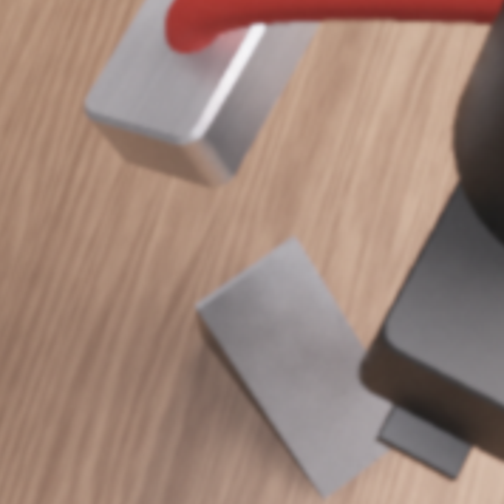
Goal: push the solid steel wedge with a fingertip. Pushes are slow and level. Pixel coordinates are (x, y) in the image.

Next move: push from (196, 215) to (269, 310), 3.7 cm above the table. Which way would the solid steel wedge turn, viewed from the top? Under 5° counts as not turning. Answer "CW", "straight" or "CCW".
straight

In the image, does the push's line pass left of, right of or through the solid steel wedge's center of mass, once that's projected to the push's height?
Through it

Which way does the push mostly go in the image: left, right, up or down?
down
